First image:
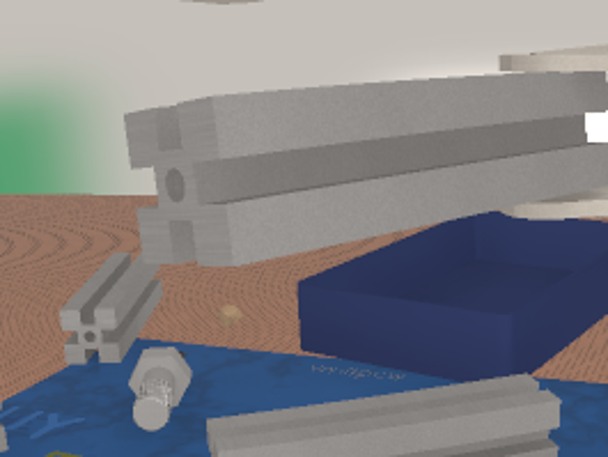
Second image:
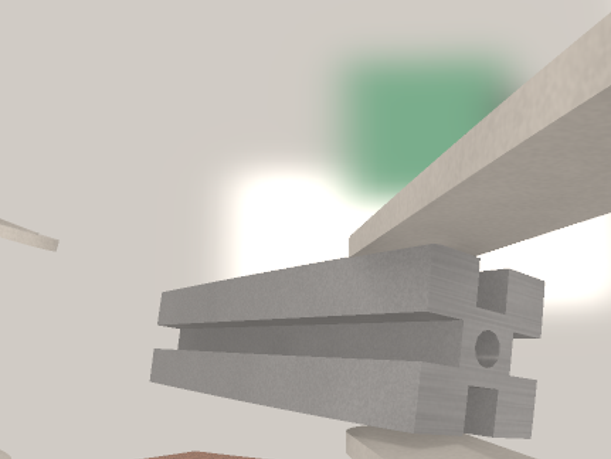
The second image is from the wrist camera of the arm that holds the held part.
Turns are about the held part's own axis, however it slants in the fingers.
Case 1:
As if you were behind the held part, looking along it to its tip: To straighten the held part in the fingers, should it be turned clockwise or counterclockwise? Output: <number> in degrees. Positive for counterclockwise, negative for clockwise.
7
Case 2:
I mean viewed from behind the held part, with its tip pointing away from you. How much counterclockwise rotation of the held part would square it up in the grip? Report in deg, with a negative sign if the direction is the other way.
7
